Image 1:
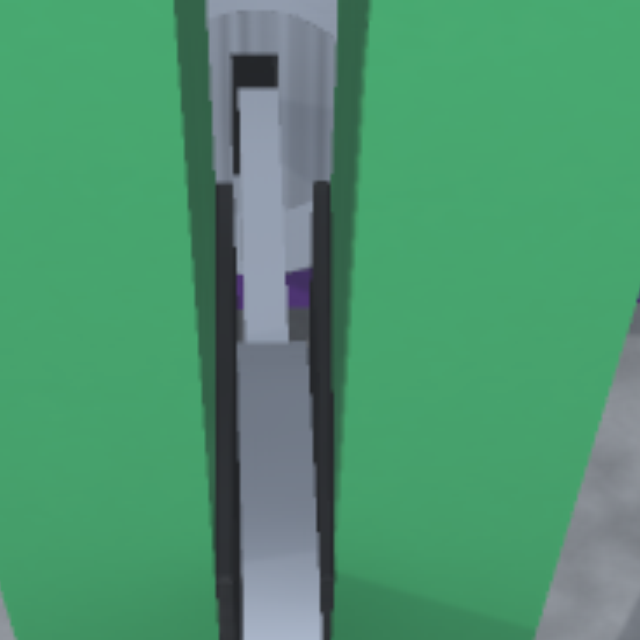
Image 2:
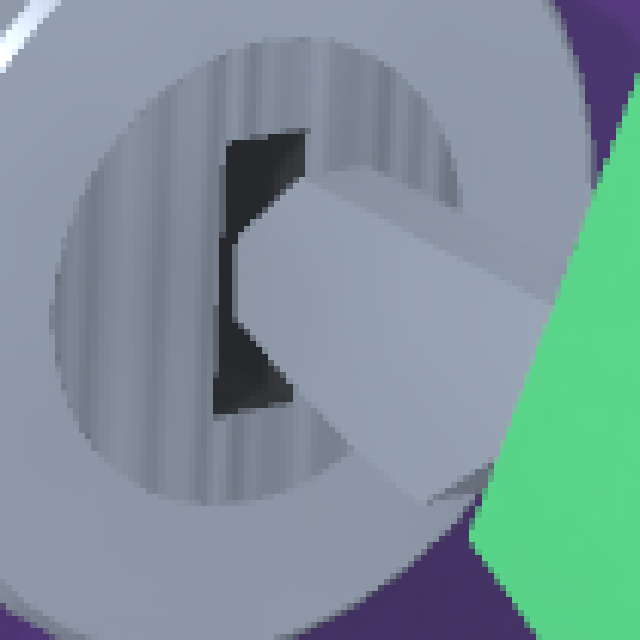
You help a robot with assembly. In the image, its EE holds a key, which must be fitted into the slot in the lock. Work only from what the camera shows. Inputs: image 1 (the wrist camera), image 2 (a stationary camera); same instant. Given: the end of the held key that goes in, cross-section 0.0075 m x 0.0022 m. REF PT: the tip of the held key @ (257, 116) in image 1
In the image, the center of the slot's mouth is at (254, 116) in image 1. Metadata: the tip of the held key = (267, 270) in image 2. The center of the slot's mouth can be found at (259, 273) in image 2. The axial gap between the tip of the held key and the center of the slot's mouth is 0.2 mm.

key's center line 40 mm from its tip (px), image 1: (274, 603)
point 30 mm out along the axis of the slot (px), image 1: (264, 468)
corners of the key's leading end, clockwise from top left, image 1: (238, 99), (276, 98), (276, 132), (239, 133)
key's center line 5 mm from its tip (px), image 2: (367, 323)
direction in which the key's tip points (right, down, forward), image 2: [-0.49, -0.39, 0.78]
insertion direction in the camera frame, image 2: [-0.49, -0.40, 0.77]
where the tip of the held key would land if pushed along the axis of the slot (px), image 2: (264, 269)
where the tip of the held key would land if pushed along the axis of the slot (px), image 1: (257, 114)
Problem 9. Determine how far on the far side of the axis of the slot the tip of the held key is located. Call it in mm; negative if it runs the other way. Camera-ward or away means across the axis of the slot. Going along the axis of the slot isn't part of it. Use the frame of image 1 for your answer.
0
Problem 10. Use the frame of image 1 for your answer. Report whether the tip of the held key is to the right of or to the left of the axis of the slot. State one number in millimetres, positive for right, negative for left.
0
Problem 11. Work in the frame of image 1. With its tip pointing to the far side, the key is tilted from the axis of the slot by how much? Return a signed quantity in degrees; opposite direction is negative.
0.6
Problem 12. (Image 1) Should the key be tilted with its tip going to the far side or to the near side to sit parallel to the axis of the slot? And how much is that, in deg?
near side, 0.6 degrees
